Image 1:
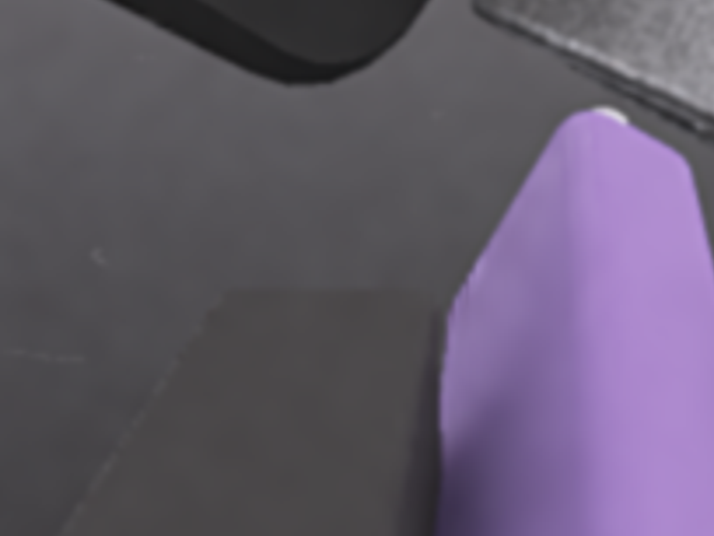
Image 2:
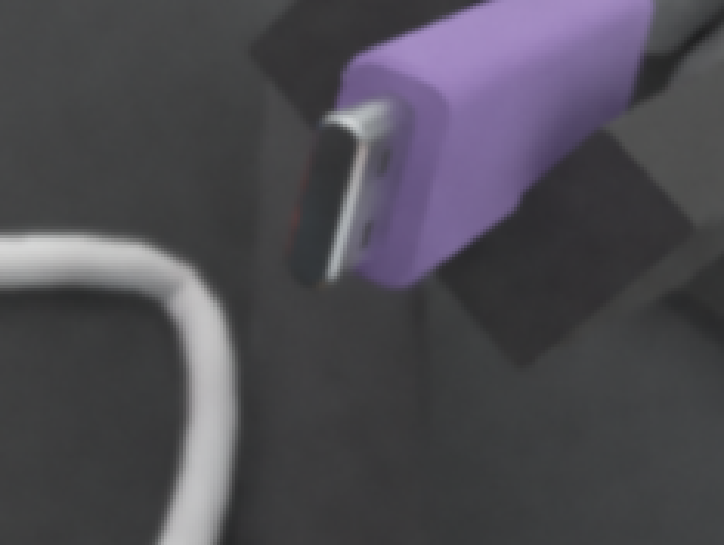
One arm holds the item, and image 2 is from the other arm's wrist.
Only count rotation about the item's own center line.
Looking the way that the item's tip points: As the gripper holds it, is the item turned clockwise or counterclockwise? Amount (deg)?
clockwise, 31°
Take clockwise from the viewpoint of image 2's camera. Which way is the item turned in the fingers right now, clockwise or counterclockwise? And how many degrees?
counterclockwise, 31°
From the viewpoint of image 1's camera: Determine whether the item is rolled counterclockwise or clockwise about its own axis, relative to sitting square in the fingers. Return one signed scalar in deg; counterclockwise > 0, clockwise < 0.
-31
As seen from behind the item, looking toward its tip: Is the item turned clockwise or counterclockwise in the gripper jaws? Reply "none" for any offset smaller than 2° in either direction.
clockwise
